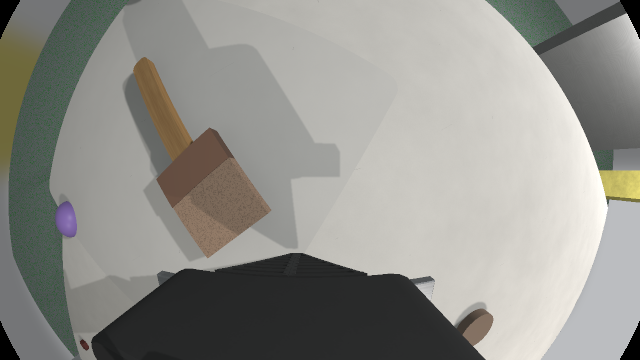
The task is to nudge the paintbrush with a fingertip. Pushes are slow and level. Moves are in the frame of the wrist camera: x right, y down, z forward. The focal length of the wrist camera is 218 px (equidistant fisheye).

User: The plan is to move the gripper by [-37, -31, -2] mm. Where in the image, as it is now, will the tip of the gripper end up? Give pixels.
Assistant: [242, 211]

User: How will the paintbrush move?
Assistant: It slides along with almost no turn.
